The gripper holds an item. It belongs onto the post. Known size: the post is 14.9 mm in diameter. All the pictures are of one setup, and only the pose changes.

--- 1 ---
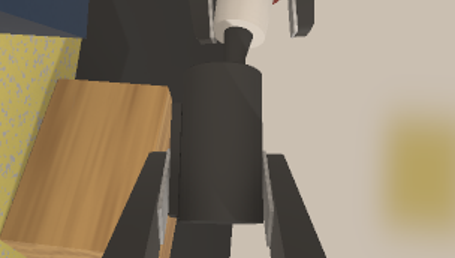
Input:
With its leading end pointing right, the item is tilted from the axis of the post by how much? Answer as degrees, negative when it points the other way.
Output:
-9

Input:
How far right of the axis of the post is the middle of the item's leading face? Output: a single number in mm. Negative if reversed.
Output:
-2.1
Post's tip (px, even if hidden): (232, 68)
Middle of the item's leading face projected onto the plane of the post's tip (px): (224, 67)

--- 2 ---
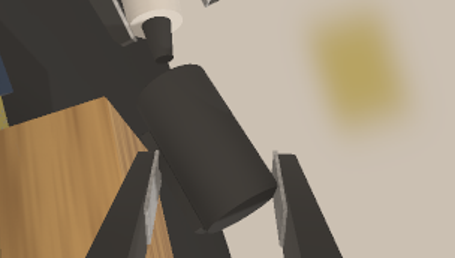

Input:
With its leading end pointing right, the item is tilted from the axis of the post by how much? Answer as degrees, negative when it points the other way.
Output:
-16

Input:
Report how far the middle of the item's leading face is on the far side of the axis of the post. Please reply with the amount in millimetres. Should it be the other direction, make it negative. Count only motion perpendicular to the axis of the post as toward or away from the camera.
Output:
5.2
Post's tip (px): (164, 59)
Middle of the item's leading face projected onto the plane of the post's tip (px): (165, 68)

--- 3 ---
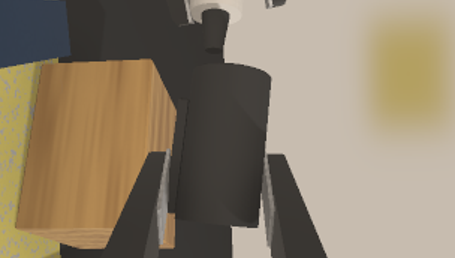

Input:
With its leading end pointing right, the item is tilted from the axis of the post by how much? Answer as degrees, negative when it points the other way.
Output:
4

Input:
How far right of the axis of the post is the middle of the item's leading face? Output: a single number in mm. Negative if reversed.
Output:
4.7

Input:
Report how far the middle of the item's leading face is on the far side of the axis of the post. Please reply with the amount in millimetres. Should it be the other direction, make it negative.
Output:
-3.7
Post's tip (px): (214, 50)
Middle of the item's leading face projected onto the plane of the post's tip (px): (233, 46)

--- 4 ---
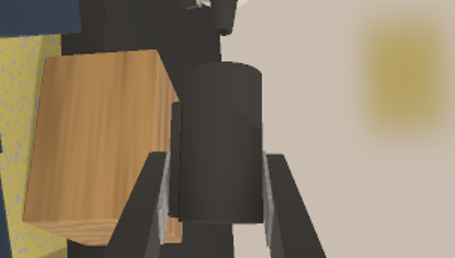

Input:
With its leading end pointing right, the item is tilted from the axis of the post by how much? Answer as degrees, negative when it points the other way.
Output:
0

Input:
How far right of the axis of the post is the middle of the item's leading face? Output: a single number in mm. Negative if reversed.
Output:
0.0

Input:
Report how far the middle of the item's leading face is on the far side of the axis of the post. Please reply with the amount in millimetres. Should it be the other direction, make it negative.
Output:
0.0
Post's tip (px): (223, 32)
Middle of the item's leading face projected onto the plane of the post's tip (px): (223, 32)

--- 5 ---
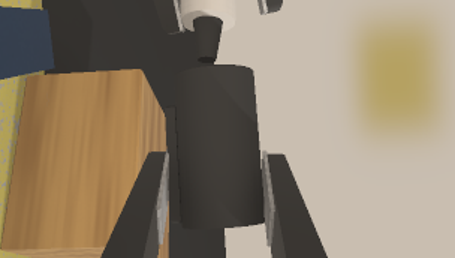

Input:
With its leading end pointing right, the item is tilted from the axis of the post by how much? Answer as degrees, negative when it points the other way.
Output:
-5

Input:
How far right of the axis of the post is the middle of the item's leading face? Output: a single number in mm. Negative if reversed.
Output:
1.7

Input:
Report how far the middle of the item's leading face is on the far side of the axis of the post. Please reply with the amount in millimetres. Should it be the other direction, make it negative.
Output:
0.0
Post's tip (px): (207, 59)
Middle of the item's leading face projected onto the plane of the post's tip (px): (214, 60)

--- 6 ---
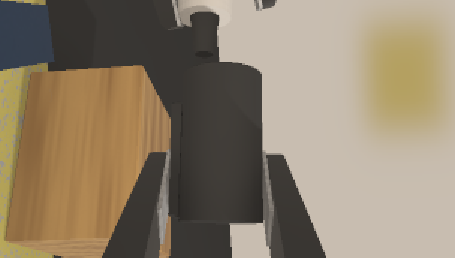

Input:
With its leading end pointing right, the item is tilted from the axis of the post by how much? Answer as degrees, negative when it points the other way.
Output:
0

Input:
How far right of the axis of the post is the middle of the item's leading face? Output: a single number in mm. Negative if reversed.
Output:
4.7

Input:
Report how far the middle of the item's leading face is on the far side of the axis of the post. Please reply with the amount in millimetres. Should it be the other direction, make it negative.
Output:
-0.1
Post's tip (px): (203, 54)
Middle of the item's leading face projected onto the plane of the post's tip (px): (222, 54)

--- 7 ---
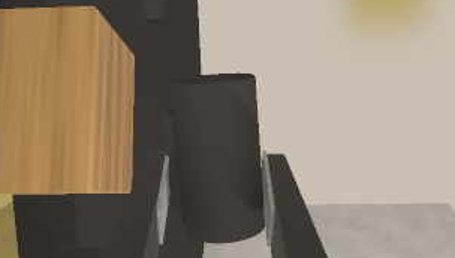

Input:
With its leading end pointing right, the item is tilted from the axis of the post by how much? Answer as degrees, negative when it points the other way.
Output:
-7

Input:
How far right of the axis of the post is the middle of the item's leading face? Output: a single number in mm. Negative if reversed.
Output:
13.6

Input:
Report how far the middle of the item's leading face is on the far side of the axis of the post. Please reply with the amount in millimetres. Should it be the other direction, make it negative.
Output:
0.7
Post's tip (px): (153, 21)
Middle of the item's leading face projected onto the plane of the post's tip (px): (214, 24)

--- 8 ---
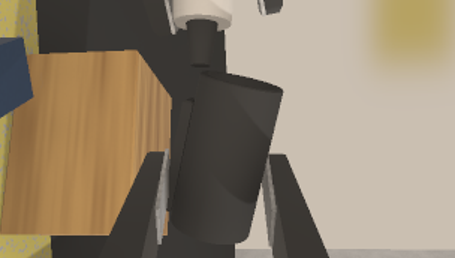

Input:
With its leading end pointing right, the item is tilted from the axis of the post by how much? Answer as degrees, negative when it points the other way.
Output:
10

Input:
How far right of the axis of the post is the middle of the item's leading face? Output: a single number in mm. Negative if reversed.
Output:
9.5

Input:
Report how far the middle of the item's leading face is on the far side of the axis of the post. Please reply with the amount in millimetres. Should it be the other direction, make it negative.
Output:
-1.4
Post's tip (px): (200, 65)
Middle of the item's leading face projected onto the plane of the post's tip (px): (242, 65)
